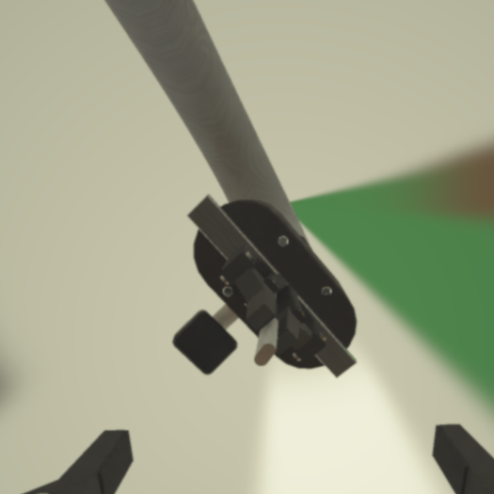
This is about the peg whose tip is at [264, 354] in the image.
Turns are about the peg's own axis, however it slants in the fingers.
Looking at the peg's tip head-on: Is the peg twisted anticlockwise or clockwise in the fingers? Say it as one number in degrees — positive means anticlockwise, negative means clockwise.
12.2
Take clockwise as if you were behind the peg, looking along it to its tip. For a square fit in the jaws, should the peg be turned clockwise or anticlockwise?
Anticlockwise
